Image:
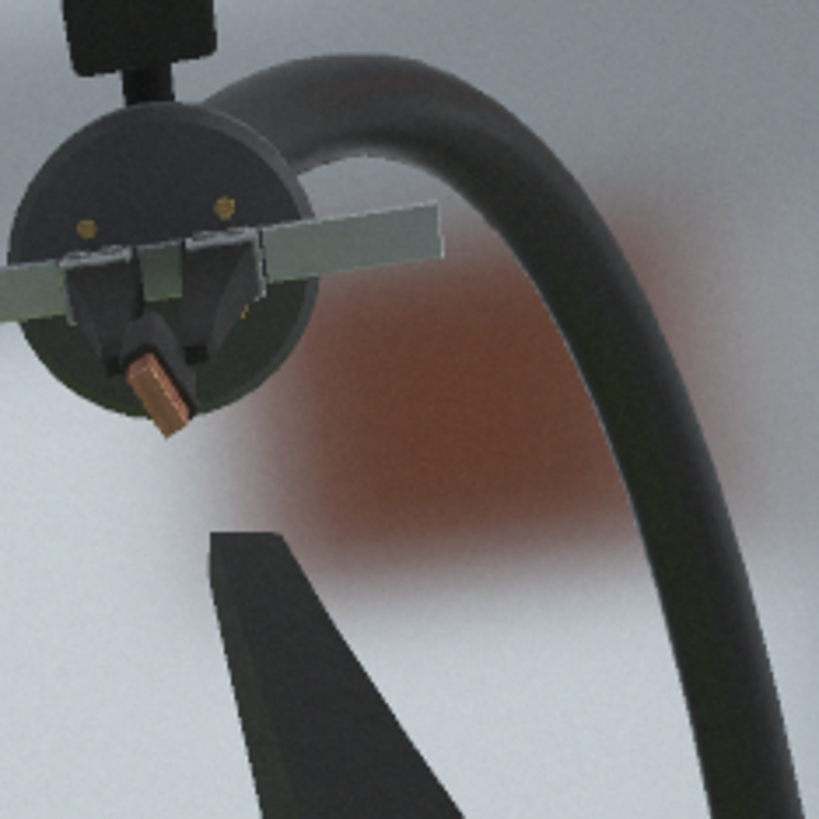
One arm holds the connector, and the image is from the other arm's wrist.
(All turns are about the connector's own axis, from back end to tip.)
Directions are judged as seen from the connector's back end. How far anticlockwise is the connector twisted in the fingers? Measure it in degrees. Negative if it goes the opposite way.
-24

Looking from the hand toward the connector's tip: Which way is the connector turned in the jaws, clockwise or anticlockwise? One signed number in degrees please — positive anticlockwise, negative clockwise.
-24
